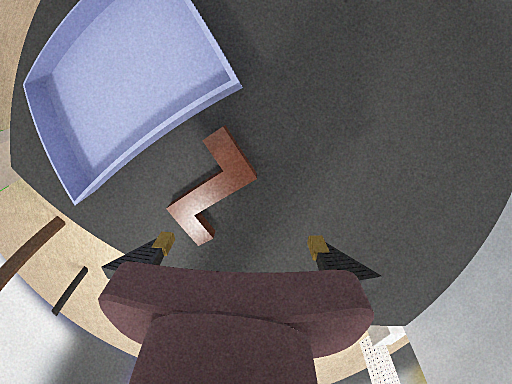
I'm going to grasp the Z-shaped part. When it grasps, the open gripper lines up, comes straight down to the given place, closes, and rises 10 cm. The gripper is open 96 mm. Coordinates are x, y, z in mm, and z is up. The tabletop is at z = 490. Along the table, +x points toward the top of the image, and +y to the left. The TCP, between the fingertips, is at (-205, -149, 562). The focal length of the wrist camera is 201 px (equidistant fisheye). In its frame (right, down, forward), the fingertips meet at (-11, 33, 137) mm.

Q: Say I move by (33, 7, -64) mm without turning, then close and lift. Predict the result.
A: It's held firmly, and lifts cleanly.

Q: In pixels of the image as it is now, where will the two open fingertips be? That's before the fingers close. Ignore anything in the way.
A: (186, 166) and (288, 167)

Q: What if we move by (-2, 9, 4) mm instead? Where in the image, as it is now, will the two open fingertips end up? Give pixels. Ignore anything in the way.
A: (162, 240) and (295, 245)

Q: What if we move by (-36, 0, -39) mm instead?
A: (195, 242) and (293, 244)

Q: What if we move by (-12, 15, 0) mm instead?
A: (160, 246) and (285, 252)

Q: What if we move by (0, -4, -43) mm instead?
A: (194, 208) and (301, 210)

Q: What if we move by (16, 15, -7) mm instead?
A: (155, 212) and (286, 216)

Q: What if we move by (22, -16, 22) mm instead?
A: (179, 229) and (345, 231)

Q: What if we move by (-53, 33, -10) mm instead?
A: (159, 272) and (260, 279)

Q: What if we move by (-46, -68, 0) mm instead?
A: (266, 281) and (368, 273)
